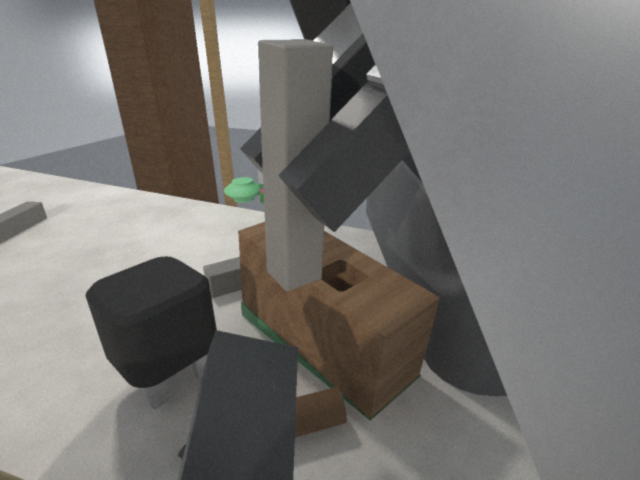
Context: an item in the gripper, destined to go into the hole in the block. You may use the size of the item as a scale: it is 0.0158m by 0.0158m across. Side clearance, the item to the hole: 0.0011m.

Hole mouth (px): x=340, y=274
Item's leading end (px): x=294, y=274
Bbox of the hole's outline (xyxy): [311, 258, 370, 293]
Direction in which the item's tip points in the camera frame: [-0.04, 0.85, 0.52]
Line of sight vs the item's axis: 53 degrees
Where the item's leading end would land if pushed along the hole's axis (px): x=293, y=297
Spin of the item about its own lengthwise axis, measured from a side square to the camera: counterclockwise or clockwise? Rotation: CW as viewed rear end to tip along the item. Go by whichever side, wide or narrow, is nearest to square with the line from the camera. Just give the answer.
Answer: Counterclockwise
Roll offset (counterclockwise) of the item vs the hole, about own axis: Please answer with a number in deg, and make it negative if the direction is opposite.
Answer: -8
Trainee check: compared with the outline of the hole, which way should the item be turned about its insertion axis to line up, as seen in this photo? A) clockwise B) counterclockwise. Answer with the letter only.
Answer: B
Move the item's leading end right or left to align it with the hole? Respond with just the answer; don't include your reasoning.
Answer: Right
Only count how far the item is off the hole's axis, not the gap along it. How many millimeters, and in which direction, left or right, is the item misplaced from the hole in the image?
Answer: 18.9 mm, left
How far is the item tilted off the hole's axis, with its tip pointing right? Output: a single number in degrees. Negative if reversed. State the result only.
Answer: 1
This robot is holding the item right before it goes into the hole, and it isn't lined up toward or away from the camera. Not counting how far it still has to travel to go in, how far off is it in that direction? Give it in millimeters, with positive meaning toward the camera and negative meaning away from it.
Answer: +17.6 mm
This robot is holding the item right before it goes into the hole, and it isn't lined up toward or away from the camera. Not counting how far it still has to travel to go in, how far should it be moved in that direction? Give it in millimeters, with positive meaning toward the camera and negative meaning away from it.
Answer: -17.6 mm
